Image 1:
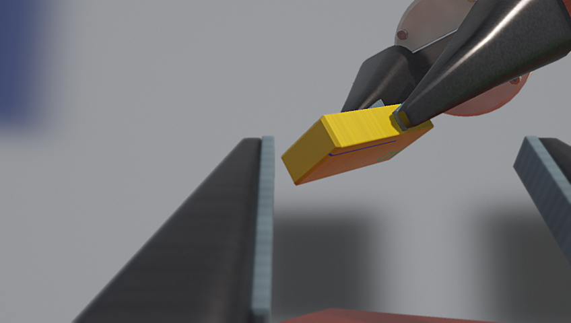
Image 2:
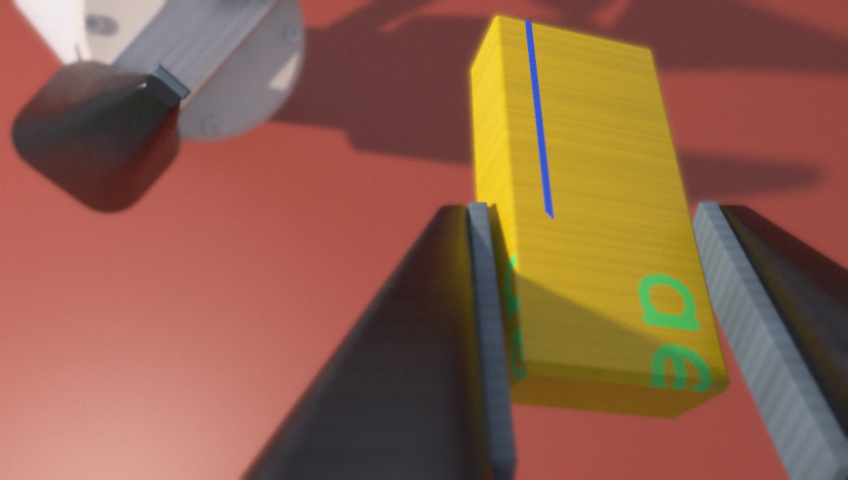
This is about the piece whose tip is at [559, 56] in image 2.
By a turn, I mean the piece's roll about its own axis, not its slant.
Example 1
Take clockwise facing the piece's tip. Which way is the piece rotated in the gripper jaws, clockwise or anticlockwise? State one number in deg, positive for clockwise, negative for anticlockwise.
-15.3

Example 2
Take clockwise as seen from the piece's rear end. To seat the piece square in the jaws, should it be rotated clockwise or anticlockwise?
Anticlockwise

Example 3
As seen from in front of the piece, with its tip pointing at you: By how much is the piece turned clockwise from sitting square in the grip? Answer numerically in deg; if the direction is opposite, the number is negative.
-15.3

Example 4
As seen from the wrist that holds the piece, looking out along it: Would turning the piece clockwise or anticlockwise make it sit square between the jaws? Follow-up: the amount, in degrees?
Anticlockwise, 15.3°

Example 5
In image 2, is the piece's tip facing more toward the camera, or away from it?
Away
